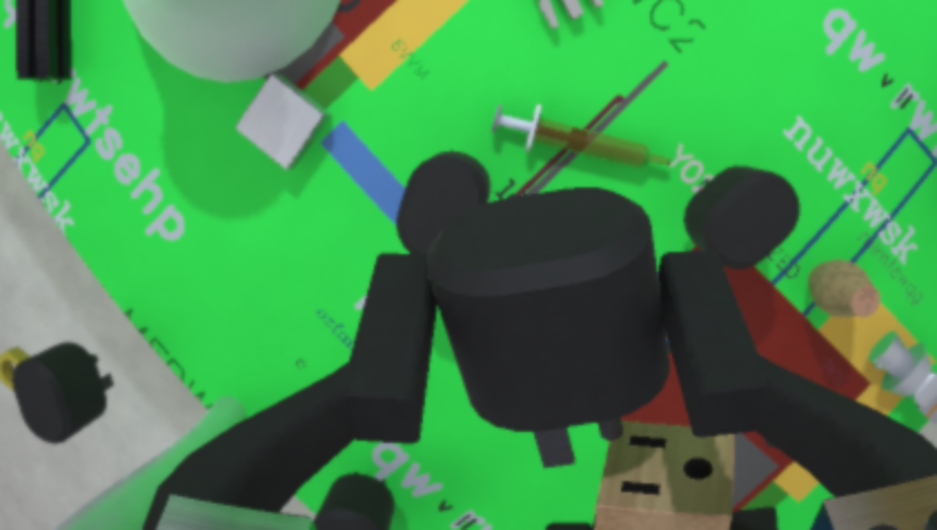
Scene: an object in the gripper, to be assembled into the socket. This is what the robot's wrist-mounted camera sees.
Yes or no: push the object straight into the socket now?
No. Tilt the object's tail end 9.1° right, pivoting on its tip. Twist it 14.3° clockwise, as seen from its tail end. Move the object 17.8 mm right and 2.3 mm to the near side. Then guide it straight in.

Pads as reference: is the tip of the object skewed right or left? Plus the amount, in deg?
Right, 11.0°
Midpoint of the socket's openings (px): x=669, y=466
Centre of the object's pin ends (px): x=583, y=438
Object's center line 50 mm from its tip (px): x=538, y=242
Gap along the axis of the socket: 5.5 mm
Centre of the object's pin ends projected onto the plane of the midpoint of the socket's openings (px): x=583, y=454
